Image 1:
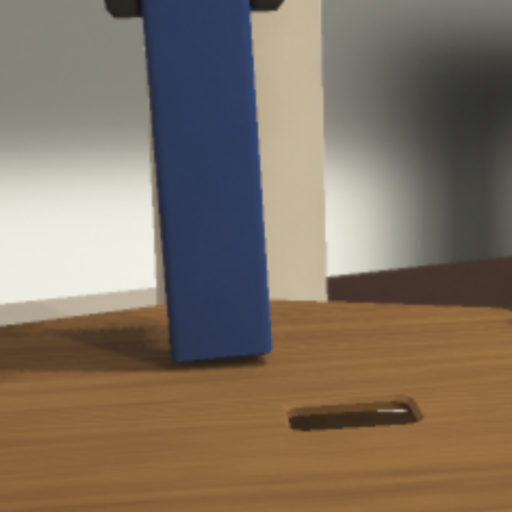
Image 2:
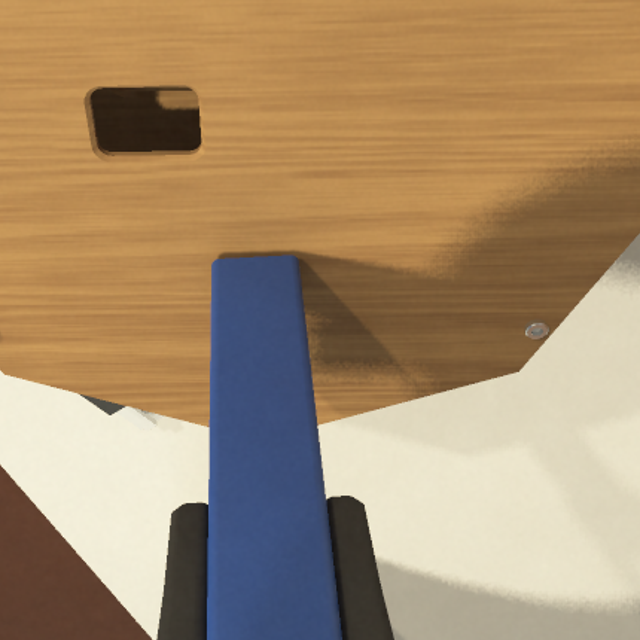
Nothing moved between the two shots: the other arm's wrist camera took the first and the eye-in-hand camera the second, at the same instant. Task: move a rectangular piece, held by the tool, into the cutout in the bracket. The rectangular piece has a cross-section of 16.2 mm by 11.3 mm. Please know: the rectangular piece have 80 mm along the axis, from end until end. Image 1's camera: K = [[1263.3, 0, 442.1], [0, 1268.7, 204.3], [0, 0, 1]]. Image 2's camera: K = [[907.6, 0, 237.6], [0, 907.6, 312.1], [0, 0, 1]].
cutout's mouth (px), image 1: (351, 411)
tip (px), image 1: (221, 348)
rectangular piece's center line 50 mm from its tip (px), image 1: (198, 42)
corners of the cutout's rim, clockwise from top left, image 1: (285, 402), (406, 395), (421, 421), (291, 430)
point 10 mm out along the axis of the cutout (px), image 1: (350, 343)
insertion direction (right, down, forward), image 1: [0.01, 0.99, 0.14]
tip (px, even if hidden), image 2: (255, 279)
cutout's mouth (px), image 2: (146, 124)
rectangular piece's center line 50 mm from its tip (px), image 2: (266, 487)
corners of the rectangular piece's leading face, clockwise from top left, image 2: (213, 259), (296, 255), (296, 299), (217, 303)
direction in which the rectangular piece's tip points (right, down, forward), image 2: [-0.02, -0.63, 0.78]
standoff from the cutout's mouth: 0.19 cm
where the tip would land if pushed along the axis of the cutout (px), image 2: (256, 273)
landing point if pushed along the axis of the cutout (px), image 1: (221, 360)

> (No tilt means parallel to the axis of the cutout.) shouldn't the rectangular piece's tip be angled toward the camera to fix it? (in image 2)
yes

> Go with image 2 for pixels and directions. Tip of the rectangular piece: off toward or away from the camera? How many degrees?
Away, 4°

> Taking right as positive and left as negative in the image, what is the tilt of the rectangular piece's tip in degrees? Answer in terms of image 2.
-2°

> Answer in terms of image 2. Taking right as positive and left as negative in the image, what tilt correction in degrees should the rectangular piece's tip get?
2°

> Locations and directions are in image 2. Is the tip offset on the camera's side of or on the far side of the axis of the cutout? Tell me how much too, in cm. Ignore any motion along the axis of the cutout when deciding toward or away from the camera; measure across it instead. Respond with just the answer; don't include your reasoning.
far side, 3.02 cm

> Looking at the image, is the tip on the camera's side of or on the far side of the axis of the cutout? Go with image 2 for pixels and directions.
far side
